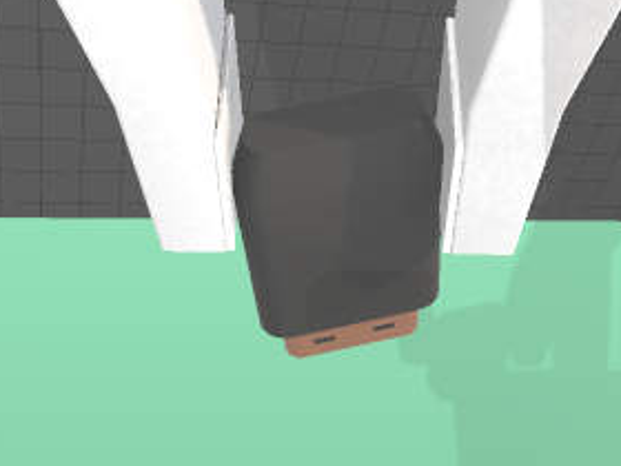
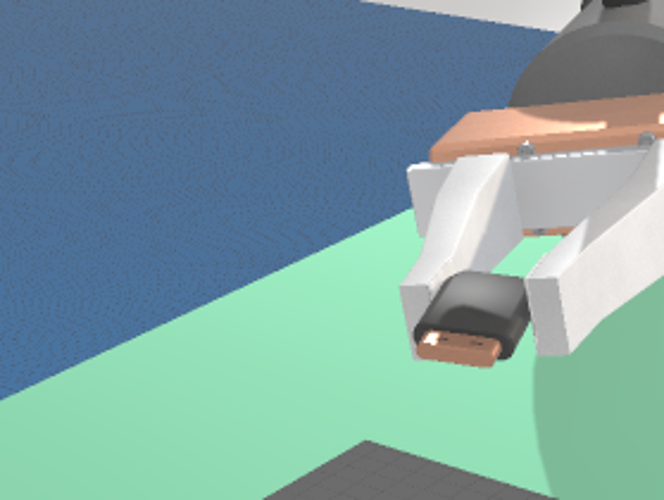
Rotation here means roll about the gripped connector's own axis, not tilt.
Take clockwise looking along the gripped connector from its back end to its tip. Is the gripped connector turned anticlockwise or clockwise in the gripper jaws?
Anticlockwise
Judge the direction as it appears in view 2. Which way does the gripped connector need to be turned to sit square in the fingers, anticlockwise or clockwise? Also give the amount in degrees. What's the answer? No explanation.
13° anticlockwise
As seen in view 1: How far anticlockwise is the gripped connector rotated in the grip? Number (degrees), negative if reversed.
13
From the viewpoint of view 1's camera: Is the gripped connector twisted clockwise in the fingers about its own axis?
No
